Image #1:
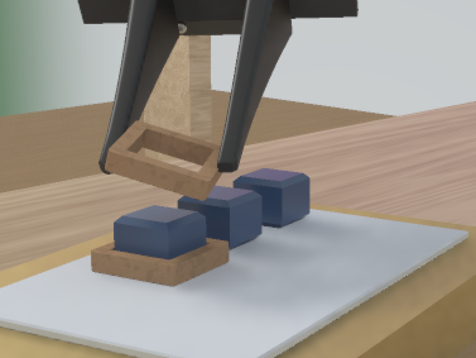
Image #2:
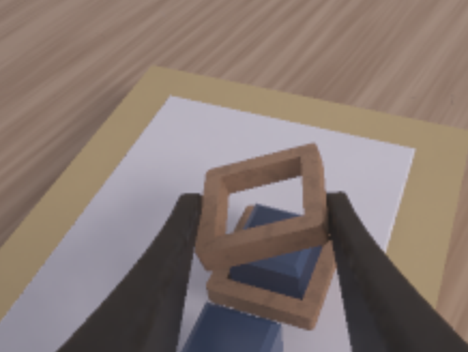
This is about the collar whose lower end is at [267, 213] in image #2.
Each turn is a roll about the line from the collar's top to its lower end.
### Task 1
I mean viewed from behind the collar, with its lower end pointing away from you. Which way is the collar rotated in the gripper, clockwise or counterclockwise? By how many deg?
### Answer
clockwise, 1°
